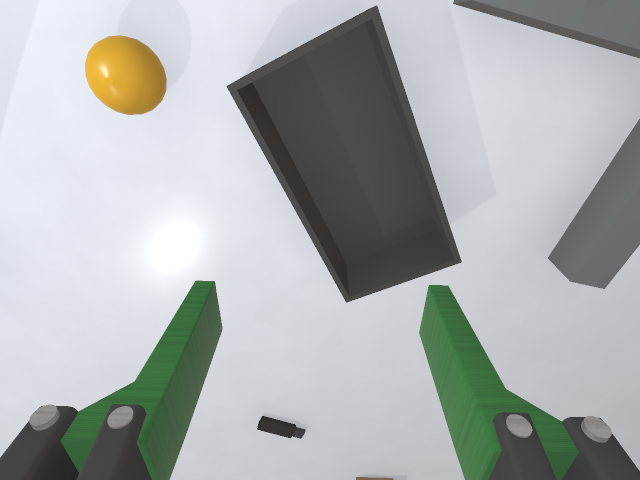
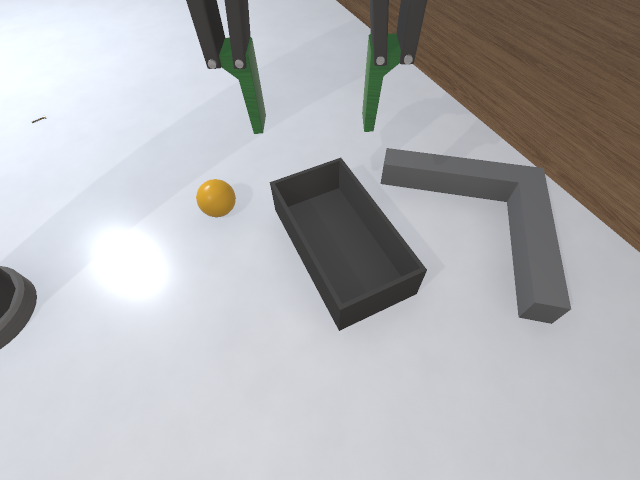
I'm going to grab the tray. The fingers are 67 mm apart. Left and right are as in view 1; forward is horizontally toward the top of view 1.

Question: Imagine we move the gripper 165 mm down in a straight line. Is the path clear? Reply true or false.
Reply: false
